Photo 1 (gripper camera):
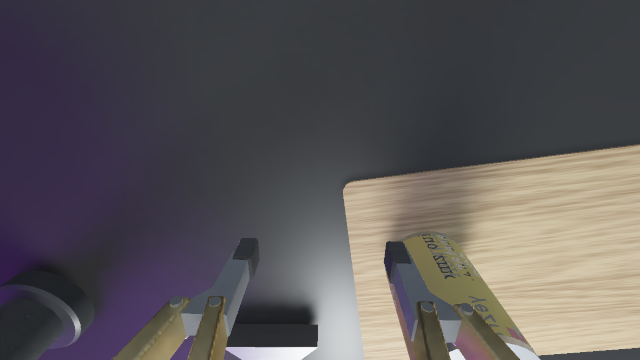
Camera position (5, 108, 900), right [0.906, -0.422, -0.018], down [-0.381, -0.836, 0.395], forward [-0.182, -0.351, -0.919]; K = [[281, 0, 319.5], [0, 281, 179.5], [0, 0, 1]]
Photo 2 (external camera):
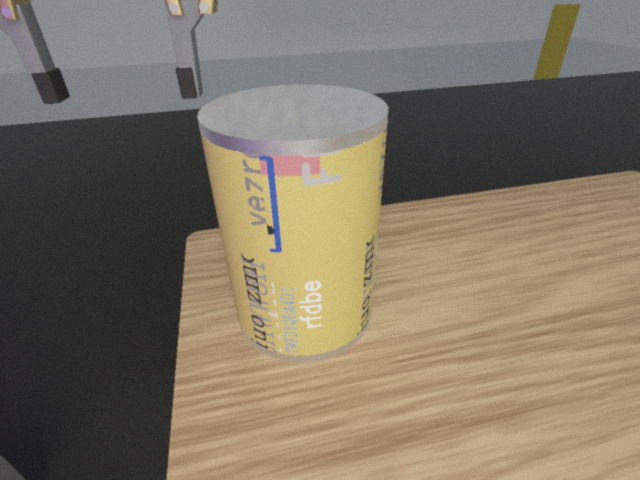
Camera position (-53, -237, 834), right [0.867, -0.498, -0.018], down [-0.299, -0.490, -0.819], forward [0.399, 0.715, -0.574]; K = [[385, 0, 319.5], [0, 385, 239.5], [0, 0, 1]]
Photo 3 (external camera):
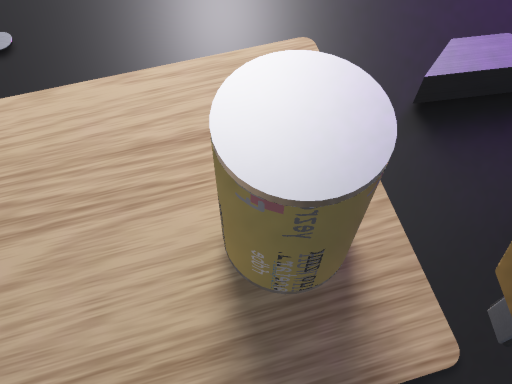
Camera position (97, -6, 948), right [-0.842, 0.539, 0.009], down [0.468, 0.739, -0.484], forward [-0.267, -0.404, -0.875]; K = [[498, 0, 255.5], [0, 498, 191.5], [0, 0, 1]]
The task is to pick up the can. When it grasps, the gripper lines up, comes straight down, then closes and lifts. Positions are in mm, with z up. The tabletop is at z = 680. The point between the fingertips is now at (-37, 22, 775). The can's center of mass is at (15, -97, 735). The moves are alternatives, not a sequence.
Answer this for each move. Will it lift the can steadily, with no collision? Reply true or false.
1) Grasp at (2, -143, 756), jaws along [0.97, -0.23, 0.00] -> false
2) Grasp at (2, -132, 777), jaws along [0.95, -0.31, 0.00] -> false
